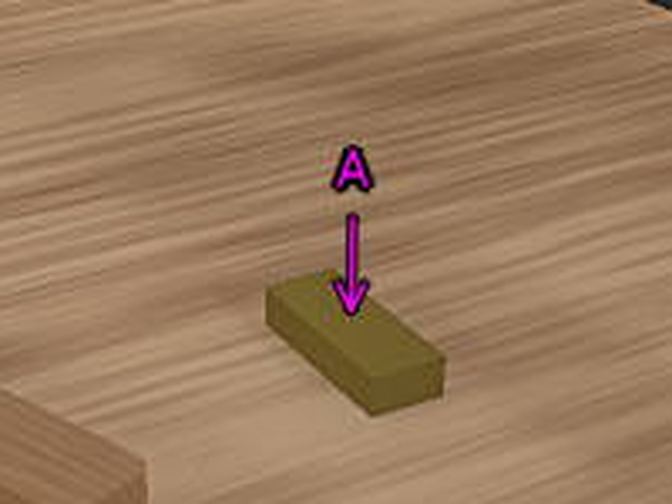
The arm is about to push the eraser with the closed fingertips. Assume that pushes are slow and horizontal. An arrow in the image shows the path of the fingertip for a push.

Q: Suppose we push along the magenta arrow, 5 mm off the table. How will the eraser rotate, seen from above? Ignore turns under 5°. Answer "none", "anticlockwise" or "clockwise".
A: anticlockwise
